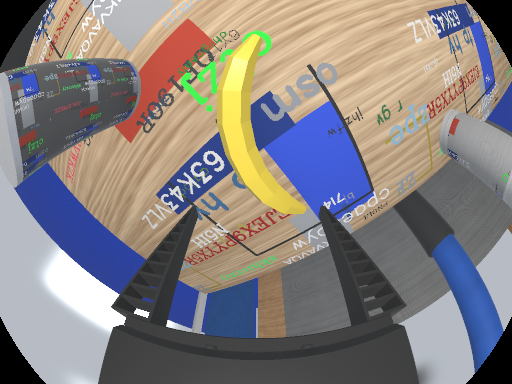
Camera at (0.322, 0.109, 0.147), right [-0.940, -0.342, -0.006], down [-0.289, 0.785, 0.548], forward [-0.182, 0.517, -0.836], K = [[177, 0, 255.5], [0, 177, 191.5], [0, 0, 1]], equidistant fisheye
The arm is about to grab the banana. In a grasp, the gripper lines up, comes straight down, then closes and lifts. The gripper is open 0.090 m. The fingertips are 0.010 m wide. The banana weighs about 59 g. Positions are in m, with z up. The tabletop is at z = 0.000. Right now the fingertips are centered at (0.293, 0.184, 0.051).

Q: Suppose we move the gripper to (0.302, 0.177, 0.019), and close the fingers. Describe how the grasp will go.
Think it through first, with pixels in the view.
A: Open fingertips: (199, 178) and (305, 177)
Their height above the table: 0.019 m
Way in: clear.
The fingers overlap it by 0.003 m from their tips.
They meet a corner or a slope.
That's too steep for friction to hold.
Answer: It slips out of the fingers as they lift.

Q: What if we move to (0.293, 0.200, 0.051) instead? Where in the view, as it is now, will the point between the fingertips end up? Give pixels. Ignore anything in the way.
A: (251, 226)

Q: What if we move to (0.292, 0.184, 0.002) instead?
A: (259, 179)

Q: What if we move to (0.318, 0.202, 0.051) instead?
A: (219, 220)

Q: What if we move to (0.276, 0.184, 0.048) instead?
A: (280, 215)

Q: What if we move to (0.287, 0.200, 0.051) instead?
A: (258, 228)

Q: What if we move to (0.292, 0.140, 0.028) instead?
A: (282, 145)

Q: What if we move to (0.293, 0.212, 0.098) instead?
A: (242, 291)
